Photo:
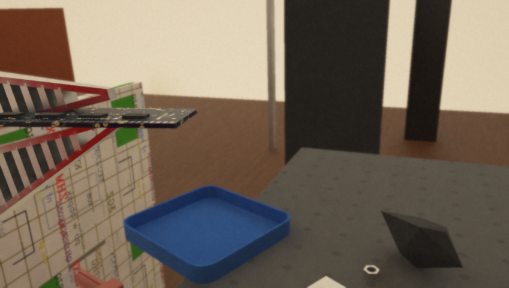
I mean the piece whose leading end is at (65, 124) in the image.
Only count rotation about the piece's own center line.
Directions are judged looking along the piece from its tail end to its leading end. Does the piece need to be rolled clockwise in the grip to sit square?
yes

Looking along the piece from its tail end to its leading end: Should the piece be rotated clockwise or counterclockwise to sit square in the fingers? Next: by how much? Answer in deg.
14.9° clockwise

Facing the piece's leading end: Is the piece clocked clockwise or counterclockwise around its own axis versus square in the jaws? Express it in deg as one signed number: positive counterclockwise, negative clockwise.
-14.9

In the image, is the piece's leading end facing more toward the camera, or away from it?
toward

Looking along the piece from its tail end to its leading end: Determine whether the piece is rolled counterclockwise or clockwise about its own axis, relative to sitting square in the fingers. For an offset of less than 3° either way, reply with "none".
counterclockwise
